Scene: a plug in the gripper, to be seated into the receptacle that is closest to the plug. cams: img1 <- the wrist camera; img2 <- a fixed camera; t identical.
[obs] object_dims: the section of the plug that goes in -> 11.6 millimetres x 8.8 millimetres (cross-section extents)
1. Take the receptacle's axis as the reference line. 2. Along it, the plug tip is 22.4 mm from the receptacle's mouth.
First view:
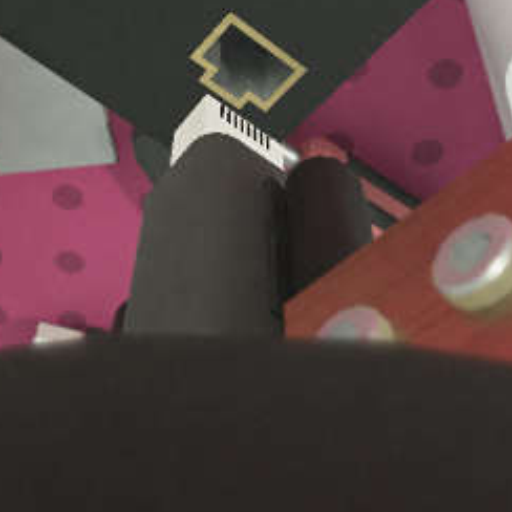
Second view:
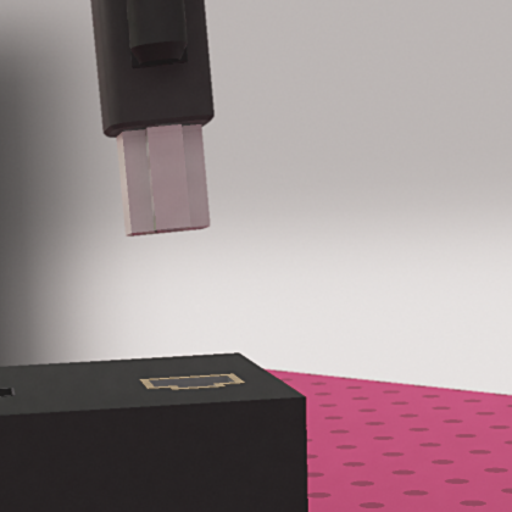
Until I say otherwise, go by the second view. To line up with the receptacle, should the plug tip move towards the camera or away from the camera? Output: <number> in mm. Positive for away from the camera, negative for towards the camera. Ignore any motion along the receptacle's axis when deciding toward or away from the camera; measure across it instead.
+0.3

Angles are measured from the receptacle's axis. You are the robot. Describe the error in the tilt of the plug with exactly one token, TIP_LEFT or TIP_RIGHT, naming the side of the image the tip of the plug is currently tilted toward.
TIP_RIGHT

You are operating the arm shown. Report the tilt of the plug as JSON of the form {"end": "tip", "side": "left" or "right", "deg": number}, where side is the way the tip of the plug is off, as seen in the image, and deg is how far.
{"end": "tip", "side": "right", "deg": 3}

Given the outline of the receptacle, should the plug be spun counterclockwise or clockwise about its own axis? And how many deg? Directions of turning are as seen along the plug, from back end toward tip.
1° clockwise

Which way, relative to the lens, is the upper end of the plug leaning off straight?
Away from the lens

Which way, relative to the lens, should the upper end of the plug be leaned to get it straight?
Toward the lens
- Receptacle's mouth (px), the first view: (248, 63)
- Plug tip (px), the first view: (228, 138)
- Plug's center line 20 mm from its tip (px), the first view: (226, 227)
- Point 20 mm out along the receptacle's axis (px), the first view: (245, 140)
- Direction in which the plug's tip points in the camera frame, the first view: [0.00, -0.47, 0.88]
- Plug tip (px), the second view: (167, 232)
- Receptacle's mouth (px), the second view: (191, 381)
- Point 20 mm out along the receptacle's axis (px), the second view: (187, 247)
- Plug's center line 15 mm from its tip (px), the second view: (158, 129)
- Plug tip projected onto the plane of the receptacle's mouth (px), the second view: (172, 382)
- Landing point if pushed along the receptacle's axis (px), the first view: (234, 52)

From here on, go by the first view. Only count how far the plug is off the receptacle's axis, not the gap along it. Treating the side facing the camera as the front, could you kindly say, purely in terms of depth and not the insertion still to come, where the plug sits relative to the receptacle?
In front of it

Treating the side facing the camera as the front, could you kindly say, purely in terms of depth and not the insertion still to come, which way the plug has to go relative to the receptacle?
Toward the back
